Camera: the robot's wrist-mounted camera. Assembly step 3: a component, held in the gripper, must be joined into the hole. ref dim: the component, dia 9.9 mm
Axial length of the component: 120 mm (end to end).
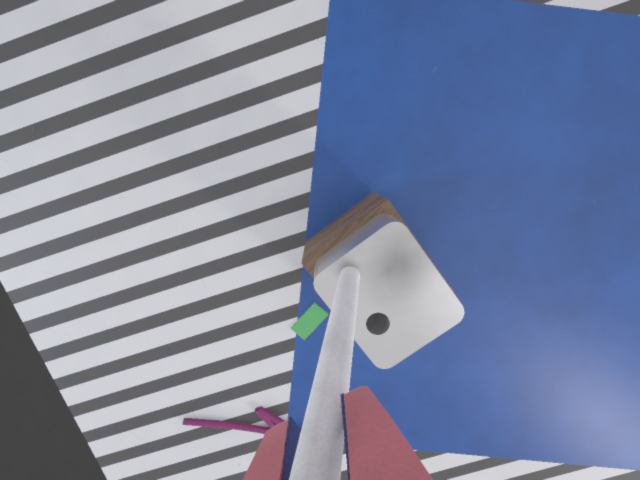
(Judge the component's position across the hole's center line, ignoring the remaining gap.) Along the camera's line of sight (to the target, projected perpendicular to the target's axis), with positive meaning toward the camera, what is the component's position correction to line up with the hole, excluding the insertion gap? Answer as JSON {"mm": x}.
{"mm": -30.1}

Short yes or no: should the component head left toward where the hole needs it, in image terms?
No

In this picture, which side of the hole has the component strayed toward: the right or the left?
It has strayed toward the left.

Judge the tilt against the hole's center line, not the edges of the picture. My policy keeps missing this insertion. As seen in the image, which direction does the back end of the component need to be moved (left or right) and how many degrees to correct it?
Right, 9.1 degrees
